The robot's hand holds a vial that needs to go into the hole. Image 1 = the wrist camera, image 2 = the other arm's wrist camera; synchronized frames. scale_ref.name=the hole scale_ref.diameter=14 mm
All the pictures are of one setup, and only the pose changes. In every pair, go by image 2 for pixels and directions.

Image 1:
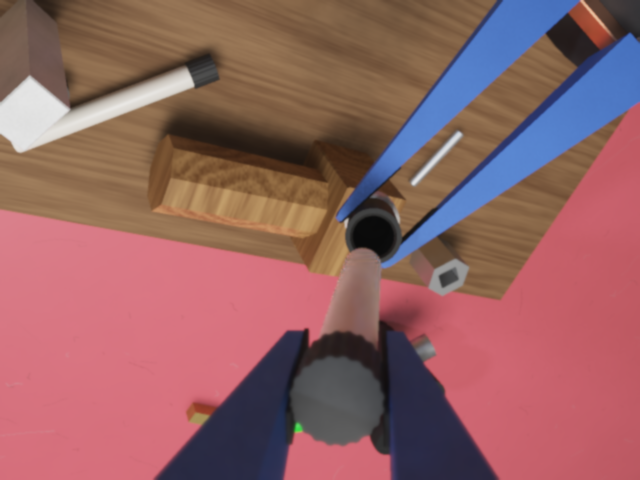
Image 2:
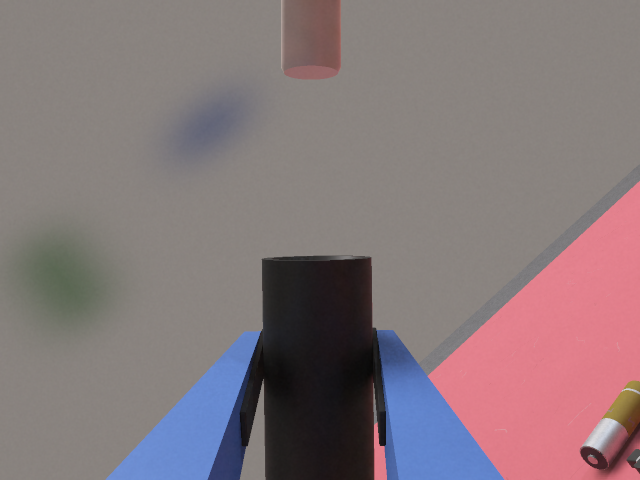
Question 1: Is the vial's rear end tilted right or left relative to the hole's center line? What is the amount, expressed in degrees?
1° right

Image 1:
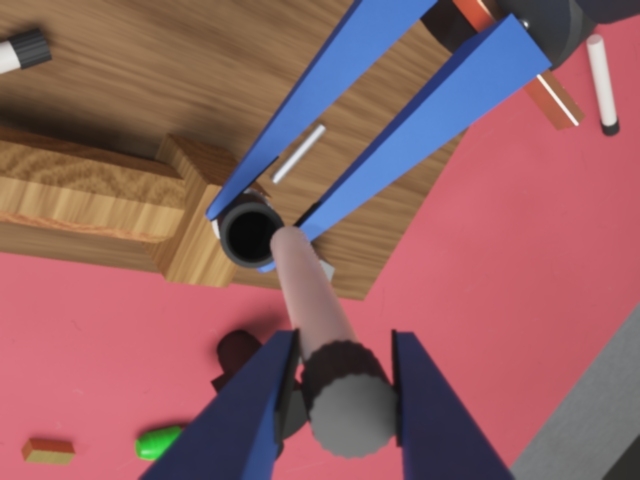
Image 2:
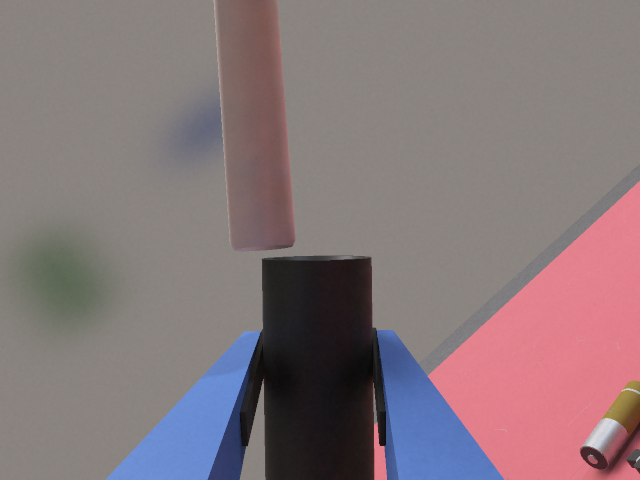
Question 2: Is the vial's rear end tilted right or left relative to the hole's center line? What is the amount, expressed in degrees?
3° left

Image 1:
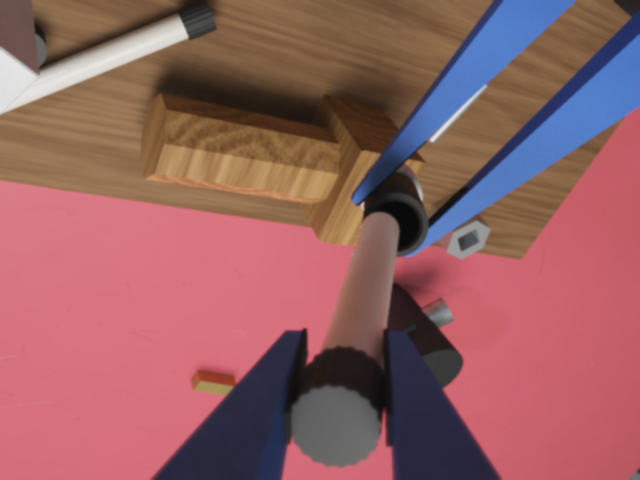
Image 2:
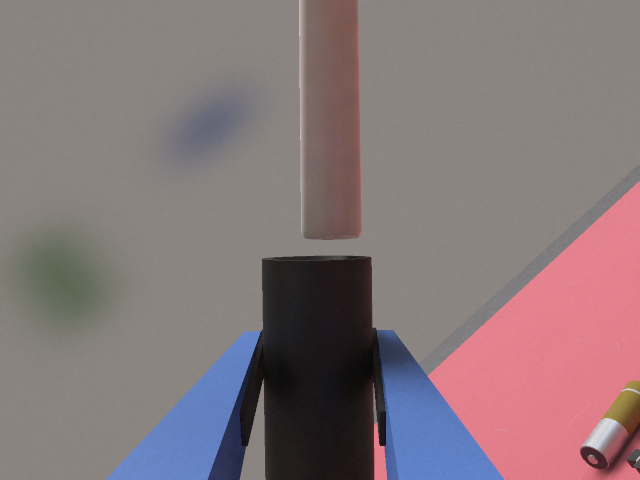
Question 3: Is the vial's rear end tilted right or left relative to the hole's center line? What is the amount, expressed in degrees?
0°
